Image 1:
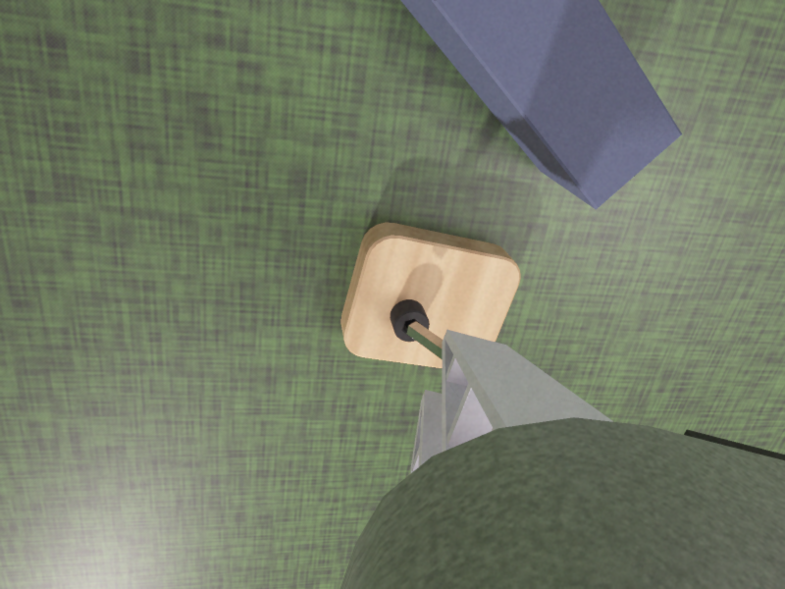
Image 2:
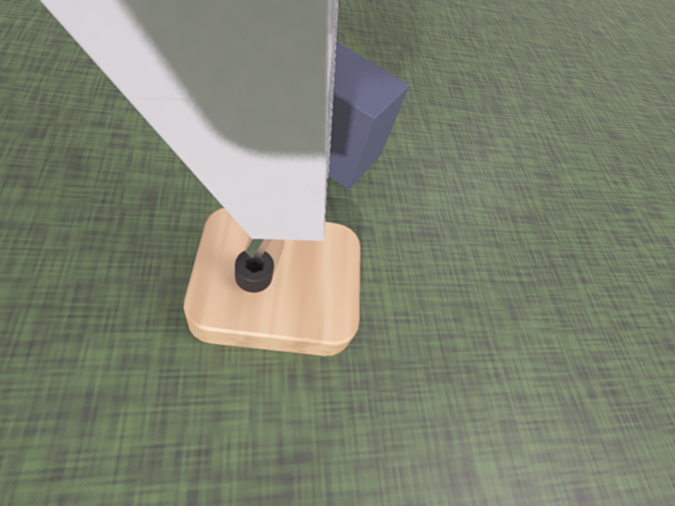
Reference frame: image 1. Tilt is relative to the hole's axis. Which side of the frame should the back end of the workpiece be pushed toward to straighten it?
Left
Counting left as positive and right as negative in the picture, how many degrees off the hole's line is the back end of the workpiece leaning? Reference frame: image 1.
-21°
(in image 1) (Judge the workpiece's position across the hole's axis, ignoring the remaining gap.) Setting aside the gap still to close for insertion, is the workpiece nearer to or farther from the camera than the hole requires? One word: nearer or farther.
nearer
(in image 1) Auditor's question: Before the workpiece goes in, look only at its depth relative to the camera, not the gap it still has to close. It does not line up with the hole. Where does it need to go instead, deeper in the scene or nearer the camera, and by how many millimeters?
Deeper in the scene, 1.7 mm
